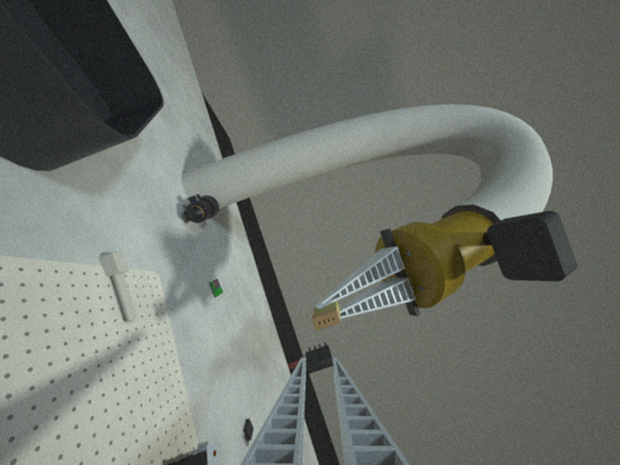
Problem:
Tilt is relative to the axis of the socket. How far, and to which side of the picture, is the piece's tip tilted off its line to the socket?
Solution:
7° to the left
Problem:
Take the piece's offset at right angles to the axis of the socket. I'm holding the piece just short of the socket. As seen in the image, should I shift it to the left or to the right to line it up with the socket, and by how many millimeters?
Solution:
To the right, 4.4 mm
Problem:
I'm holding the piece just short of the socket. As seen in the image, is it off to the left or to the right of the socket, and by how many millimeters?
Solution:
To the left, 4.4 mm
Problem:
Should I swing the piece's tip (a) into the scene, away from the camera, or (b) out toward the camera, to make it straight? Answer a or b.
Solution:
b
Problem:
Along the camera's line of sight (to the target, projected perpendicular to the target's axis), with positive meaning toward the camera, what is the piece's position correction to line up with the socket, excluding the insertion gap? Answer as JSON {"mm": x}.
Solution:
{"mm": 10.3}
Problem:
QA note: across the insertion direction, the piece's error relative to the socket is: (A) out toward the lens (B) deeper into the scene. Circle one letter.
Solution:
B
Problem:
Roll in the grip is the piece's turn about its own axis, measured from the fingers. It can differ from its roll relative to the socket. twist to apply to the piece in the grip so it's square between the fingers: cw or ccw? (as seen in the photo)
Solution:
cw
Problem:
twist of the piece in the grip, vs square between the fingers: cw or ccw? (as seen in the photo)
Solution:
ccw
